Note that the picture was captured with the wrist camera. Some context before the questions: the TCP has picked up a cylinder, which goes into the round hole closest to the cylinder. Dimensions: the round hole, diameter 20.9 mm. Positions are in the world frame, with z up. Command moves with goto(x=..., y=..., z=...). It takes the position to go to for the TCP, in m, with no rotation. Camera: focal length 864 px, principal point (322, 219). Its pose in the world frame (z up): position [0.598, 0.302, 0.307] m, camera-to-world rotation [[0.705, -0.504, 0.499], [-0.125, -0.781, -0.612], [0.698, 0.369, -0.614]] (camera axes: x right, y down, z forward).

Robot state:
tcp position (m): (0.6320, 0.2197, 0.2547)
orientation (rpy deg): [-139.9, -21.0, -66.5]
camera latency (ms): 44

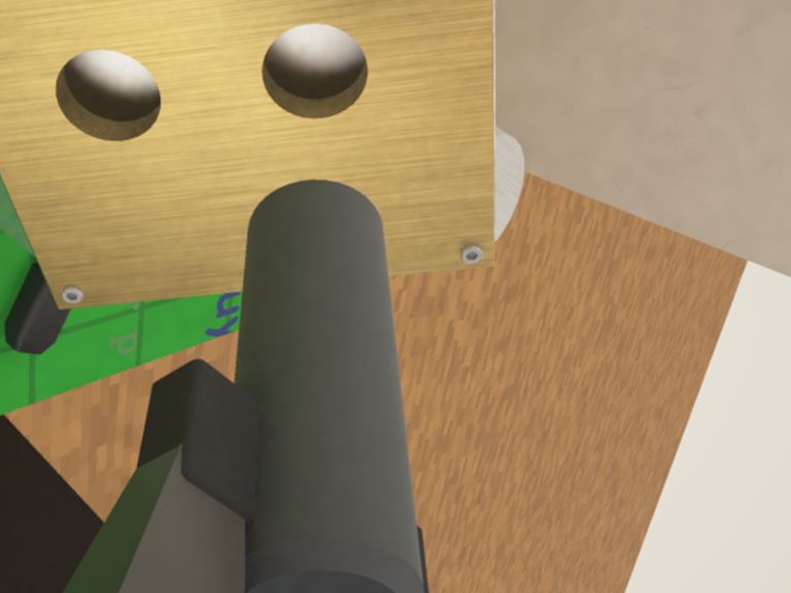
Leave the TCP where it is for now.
goto(x=0.6320, y=0.2197, z=0.2547)

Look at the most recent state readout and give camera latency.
44 ms
